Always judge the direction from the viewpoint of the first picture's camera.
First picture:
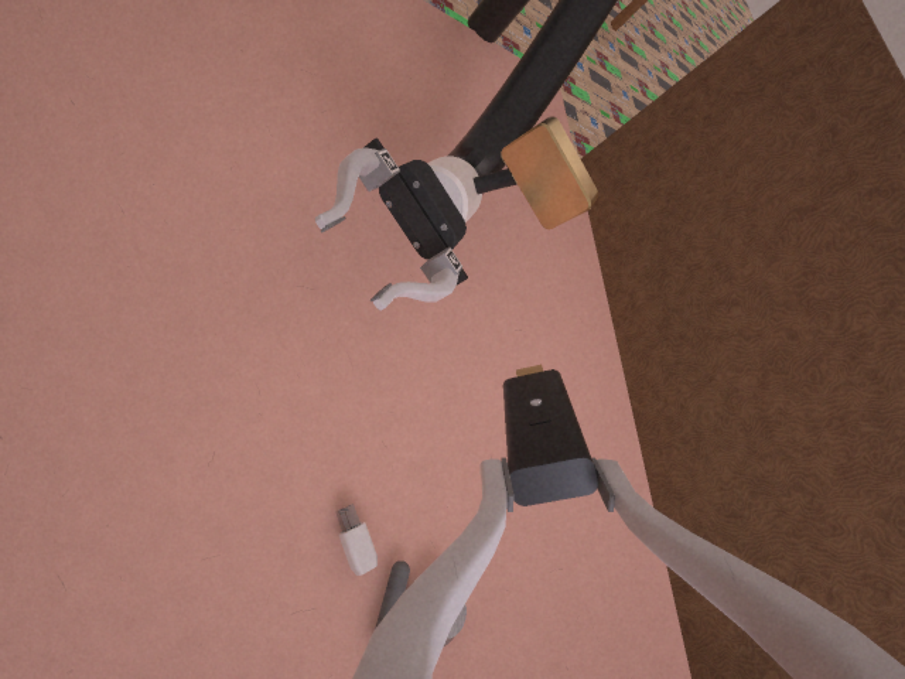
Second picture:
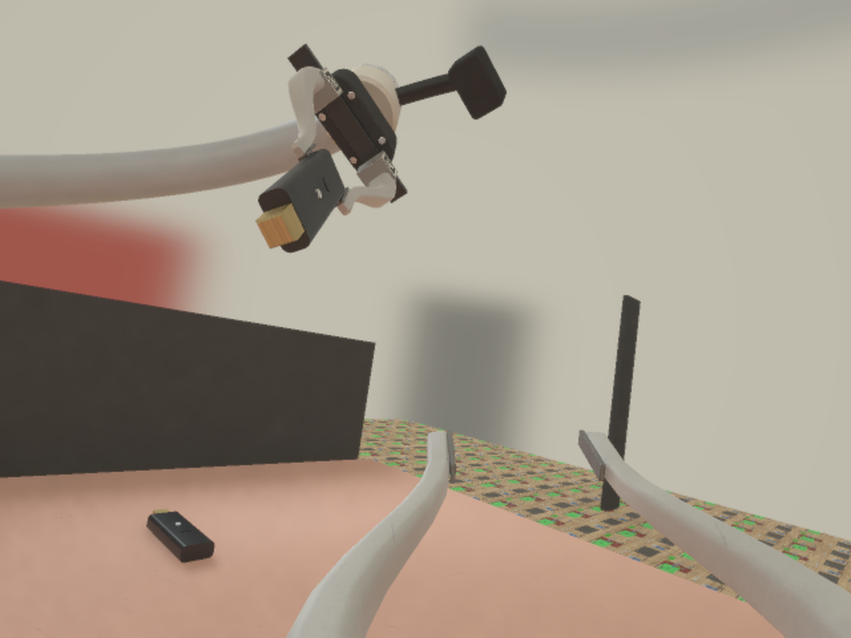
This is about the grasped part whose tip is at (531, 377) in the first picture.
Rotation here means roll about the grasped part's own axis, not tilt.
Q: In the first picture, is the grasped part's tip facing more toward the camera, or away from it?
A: Away

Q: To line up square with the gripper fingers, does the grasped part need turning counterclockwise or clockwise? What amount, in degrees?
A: 14° clockwise
